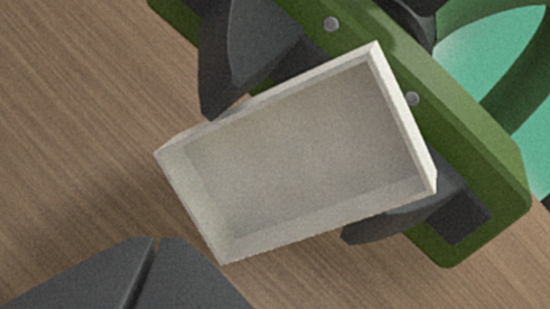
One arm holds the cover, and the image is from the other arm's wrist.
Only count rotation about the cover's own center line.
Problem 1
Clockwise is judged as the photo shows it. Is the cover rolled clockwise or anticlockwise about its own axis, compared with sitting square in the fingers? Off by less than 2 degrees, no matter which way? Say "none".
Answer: clockwise
